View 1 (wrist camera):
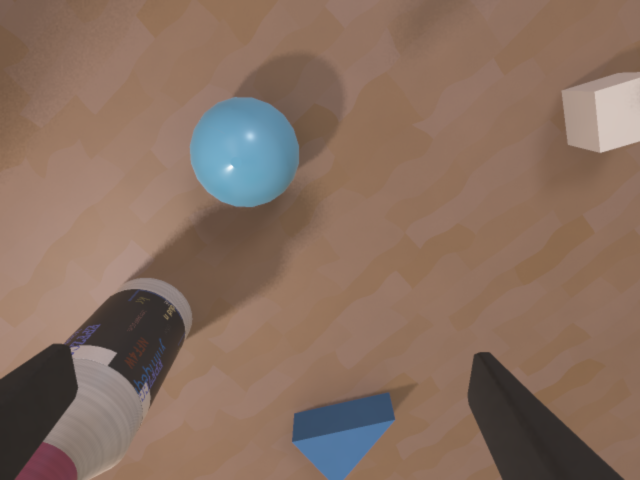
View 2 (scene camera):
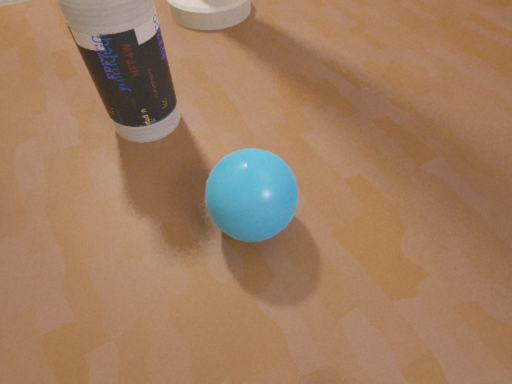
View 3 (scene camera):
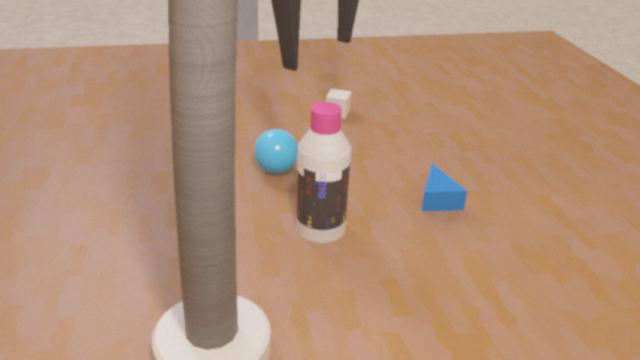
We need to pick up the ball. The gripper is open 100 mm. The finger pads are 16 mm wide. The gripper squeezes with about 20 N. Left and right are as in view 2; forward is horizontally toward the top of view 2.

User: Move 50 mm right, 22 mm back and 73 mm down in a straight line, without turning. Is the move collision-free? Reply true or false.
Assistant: true
